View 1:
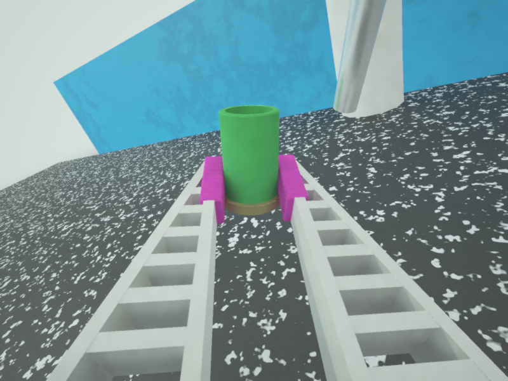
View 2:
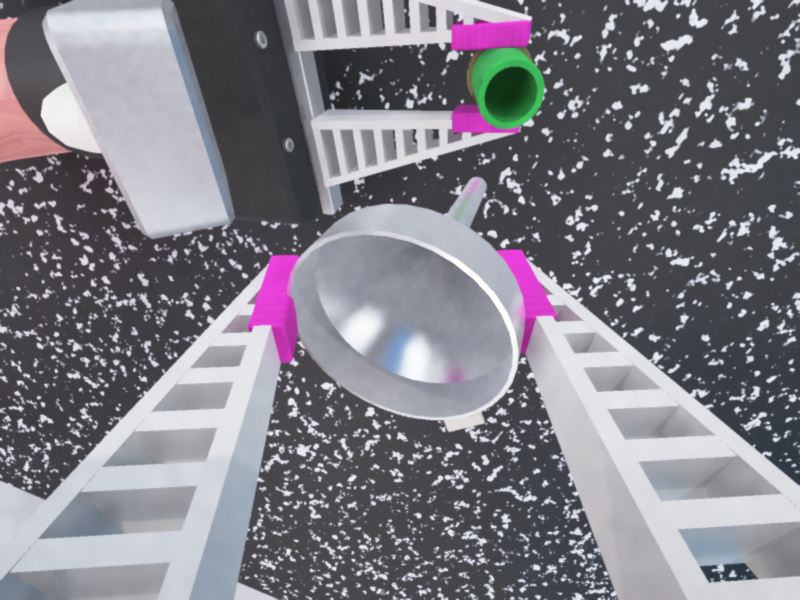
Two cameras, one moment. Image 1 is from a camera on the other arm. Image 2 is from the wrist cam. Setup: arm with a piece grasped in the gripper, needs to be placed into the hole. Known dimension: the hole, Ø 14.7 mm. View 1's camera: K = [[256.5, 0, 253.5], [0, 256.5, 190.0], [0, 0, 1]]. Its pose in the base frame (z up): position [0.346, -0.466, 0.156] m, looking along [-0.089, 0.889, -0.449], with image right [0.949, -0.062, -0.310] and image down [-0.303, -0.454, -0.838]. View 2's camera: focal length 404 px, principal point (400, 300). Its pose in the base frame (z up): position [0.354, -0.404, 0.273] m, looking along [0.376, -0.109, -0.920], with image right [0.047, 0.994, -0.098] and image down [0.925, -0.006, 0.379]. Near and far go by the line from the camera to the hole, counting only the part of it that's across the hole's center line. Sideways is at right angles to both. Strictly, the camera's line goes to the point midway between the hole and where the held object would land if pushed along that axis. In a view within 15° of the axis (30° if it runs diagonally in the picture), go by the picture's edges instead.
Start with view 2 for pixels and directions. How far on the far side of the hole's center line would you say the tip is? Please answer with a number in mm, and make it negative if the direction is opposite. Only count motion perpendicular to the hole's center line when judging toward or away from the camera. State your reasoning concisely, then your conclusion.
View 2: tip at (476, 186), hole at (510, 95)
View 1: tip at (344, 108), hole at (249, 109)
Let g be the gap along the axis, d the offset away from view 2's camera, and s the offset to the right in view 2
s ≈ -16.8 mm
In view 2 it looks 17.2 mm out along the axis: 0.26 g + 0.94 d + 0.23 s = 17.2
In view 1 it looks -0.2 mm out along the axis: 0.99 g + 0.06 d + 0.15 s = -0.2
Solving: g = 1.0 mm, d = 22.1 mm
=> +22.1
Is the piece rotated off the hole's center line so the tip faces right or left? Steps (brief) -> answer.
Tip at (476, 186)
50 mm back along its center line: (432, 266)
If it were straight, that would be at (491, 275)
The difference has a component of 52.4 px left
At about 4.27 px/mm, that's 52.4 / 4.27 = 12.3 mm
Its tail end leans asin(12.3 / 50) = 14° that way, so its tip points right
=> Right
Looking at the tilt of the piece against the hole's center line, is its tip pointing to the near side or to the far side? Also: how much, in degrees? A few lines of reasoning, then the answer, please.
Tip at (476, 186)
50 mm back along its center line: (432, 266)
If it were straight, that would be at (491, 275)
The difference has a component of 21.1 px to the near side
At about 3.54 px/mm, that's 21.1 / 3.54 = 6.0 mm
Its tail end leans asin(6.0 / 50) = 7° that way, so its tip points to the far side
=> 7° to the far side
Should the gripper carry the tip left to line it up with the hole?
No
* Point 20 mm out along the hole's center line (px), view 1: (246, 33)
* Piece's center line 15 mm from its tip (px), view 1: (357, 48)
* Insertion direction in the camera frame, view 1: [0.02, 0.89, 0.45]
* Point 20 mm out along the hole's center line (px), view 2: (521, 115)
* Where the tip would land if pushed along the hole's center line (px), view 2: (476, 185)
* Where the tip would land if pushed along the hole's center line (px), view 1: (344, 111)
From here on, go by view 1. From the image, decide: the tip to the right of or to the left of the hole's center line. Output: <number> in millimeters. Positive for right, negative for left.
+27.7
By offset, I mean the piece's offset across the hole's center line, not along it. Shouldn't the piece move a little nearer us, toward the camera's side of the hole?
No
